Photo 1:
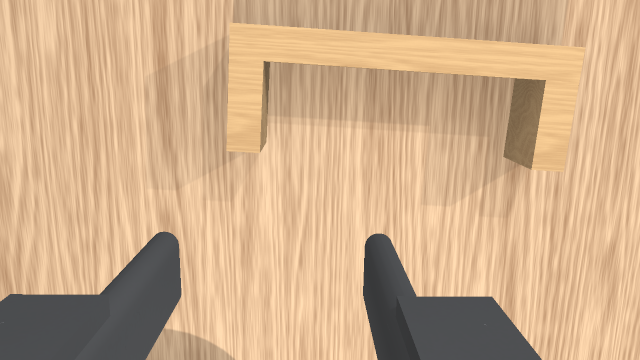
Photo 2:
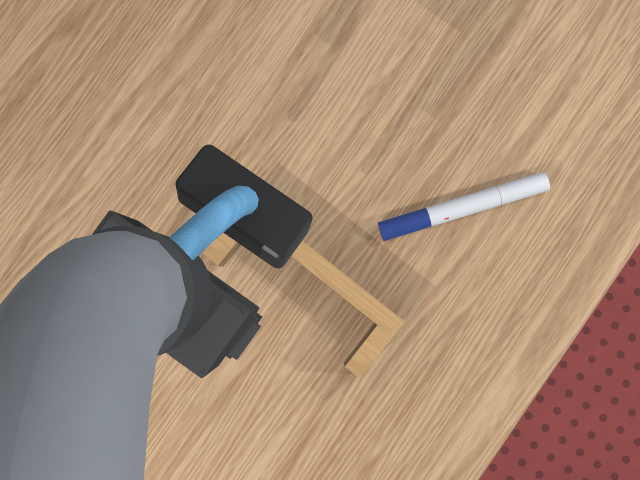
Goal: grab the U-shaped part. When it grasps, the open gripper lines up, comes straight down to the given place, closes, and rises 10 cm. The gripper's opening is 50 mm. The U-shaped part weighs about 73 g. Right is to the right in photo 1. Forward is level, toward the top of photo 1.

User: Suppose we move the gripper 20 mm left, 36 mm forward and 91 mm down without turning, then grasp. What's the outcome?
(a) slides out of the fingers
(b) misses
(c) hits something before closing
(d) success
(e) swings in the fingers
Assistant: b

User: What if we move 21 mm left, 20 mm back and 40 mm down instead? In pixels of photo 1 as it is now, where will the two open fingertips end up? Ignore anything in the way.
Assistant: [154, 276] and [293, 276]

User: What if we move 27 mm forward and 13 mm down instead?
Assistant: [186, 161] and [360, 163]

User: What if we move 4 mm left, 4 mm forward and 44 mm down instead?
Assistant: [199, 208] and [339, 209]

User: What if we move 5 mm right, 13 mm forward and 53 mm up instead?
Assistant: [124, 323] and [430, 325]

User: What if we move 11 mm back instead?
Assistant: [183, 305] and [362, 306]

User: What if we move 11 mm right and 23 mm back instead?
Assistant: [223, 343] and [399, 344]
